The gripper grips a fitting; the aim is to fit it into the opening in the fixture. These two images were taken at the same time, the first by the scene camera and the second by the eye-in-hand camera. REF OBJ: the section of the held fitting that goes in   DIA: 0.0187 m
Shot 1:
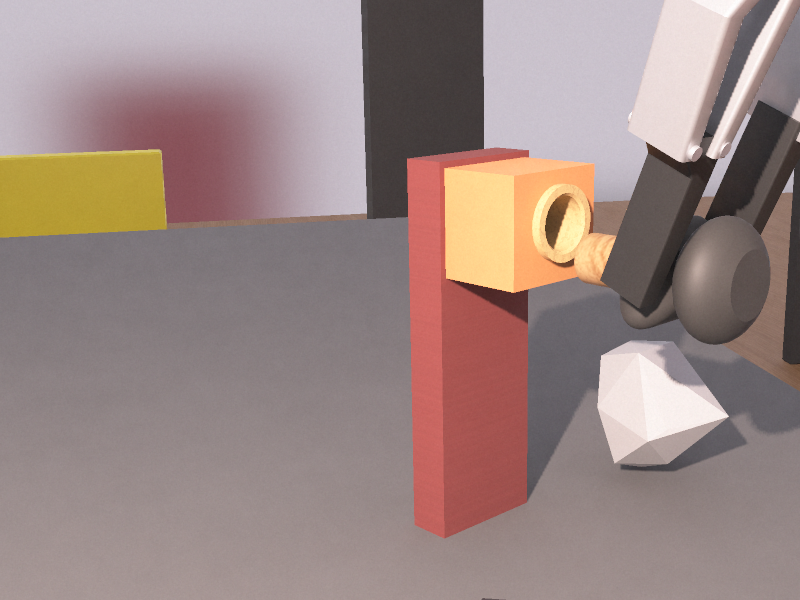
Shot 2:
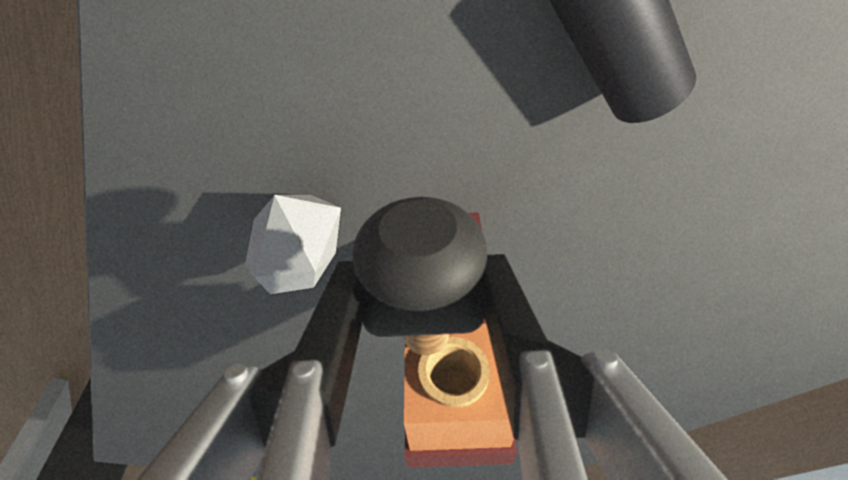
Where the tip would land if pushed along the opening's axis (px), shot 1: (583, 256)
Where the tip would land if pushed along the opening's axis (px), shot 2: (426, 339)

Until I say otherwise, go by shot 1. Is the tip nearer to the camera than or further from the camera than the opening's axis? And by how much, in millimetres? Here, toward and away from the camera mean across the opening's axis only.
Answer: Further, 13.4 mm

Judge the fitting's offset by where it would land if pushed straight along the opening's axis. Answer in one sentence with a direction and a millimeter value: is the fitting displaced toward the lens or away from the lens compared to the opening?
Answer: It is displaced 13.4 mm away from the lens.
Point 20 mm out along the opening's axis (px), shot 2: (454, 344)
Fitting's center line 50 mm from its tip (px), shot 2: (420, 259)
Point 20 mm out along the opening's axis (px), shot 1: (610, 230)
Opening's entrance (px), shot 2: (453, 368)
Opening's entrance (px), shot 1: (565, 223)
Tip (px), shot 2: (426, 335)
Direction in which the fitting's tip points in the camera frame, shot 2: [0.04, 0.67, 0.74]
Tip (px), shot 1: (589, 257)

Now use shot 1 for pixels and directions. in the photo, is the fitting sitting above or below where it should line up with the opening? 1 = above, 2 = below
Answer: 2

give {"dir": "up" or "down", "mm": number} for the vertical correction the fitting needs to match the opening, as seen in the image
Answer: {"dir": "up", "mm": 10.7}
